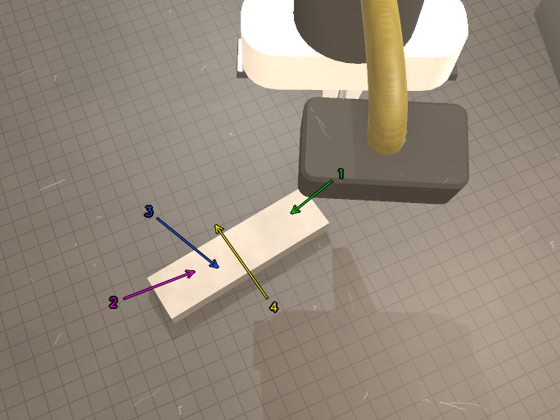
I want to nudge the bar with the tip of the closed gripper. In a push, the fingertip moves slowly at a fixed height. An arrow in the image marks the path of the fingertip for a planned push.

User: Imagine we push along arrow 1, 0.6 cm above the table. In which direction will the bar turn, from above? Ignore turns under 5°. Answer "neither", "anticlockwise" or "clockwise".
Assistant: neither

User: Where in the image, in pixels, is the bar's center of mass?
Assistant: (240, 253)

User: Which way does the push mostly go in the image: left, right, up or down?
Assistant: left

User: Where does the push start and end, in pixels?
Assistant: From (331, 181) to (292, 212)
